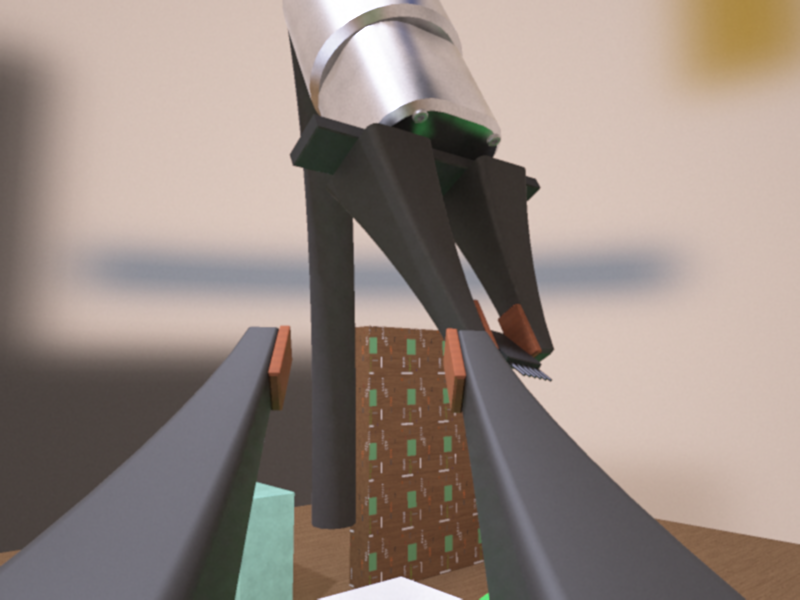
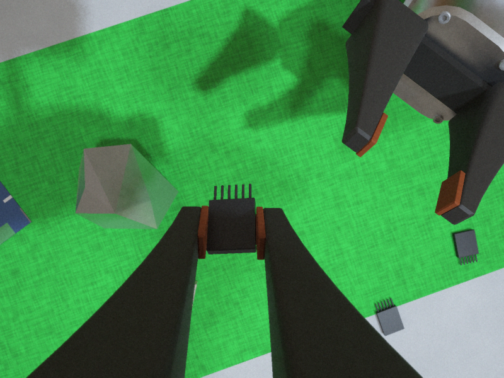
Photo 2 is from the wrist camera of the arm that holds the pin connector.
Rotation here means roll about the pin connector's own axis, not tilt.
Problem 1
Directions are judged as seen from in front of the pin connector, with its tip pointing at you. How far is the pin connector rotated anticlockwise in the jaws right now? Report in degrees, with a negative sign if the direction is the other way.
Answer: -9
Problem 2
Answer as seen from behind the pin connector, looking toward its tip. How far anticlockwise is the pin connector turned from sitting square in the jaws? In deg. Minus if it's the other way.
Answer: 9
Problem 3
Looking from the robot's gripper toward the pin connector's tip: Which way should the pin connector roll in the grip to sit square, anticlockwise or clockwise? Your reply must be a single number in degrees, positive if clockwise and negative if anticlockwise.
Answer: 9
